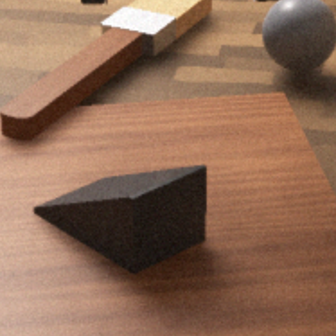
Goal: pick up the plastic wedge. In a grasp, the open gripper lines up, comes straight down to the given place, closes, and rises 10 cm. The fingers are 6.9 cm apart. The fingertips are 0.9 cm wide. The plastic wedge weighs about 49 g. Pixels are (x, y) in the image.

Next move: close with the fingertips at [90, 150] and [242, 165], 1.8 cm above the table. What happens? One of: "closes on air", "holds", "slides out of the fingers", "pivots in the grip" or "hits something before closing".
closes on air
